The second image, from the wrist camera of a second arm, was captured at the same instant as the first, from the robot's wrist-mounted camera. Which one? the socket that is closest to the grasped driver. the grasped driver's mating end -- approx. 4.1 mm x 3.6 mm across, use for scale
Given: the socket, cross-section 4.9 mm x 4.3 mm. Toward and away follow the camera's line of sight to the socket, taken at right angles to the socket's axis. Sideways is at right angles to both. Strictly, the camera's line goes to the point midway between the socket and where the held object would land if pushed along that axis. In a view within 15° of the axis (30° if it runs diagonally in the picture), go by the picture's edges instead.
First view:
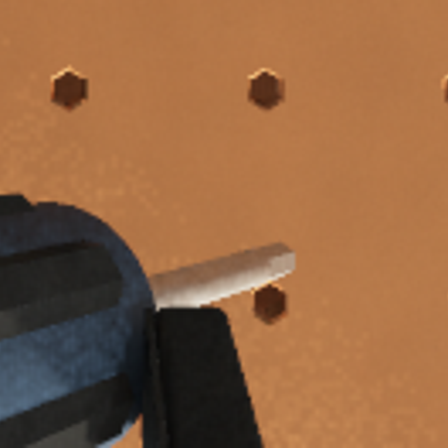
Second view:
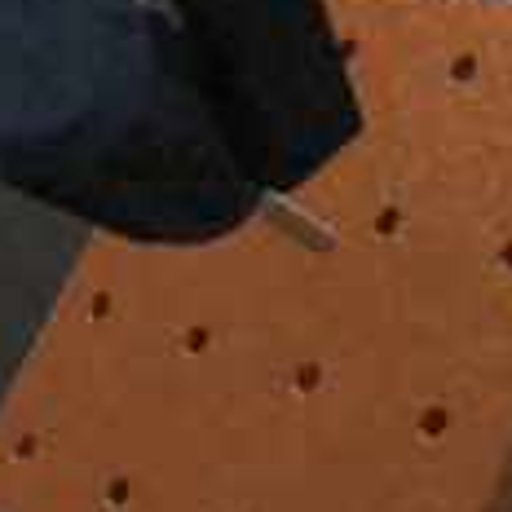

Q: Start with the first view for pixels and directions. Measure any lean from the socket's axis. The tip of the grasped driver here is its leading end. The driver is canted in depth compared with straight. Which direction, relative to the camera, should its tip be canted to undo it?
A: Toward the camera

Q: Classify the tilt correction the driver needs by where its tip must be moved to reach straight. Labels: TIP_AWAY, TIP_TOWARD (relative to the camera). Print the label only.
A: TIP_TOWARD

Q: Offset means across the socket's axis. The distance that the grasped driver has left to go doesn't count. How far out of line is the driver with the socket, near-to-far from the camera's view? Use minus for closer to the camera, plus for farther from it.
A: -8 mm

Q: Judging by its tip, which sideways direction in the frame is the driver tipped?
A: Right

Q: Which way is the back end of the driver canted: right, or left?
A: It's canted left.

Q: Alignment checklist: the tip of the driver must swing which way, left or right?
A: left
